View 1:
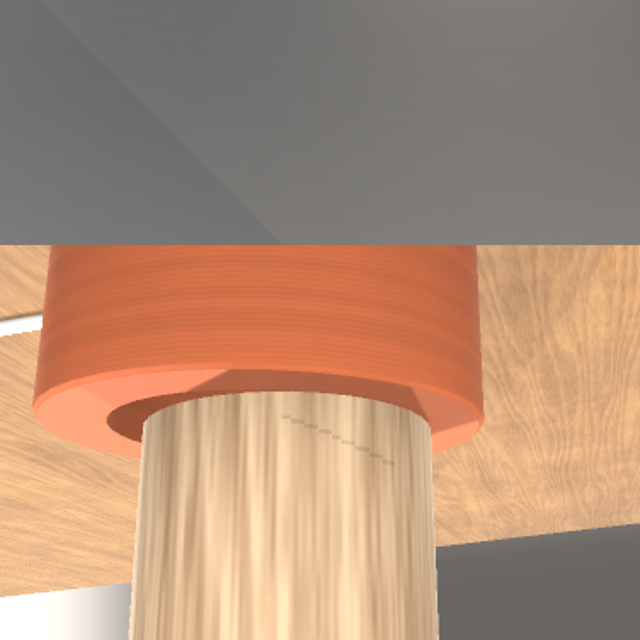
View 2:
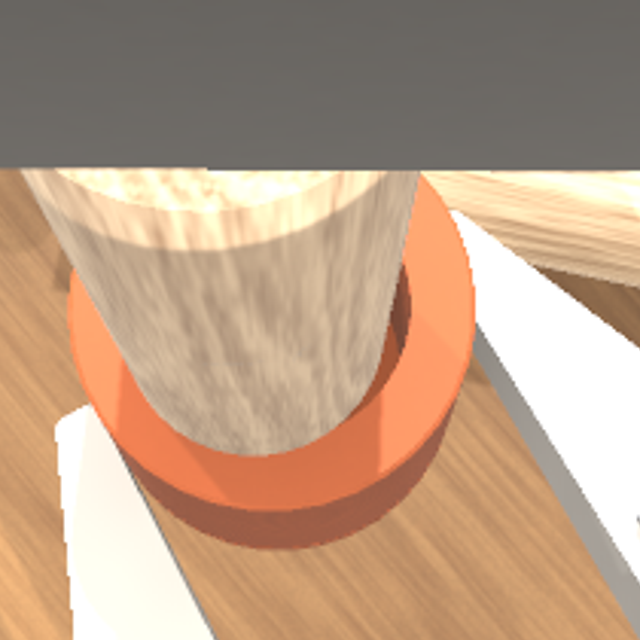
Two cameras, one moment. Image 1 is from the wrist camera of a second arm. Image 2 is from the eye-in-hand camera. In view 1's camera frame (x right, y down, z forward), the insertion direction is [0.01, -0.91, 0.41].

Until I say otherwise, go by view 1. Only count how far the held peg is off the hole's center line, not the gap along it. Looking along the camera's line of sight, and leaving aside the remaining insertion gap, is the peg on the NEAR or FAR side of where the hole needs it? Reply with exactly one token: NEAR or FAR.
NEAR
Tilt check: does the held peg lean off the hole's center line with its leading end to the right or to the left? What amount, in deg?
left, 1°
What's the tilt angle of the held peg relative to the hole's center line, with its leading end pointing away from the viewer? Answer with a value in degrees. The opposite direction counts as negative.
2
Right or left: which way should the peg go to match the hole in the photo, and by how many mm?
Left, 2.2 mm
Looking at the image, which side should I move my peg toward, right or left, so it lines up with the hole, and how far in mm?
Left, 2.2 mm
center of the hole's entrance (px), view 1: (259, 427)
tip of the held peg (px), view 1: (287, 432)
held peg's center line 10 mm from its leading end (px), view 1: (285, 561)
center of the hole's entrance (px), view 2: (271, 304)
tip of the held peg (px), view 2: (254, 324)
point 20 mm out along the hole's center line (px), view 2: (265, 250)
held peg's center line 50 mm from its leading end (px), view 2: (236, 197)
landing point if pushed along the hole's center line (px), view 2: (254, 326)
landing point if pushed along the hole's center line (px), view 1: (287, 425)
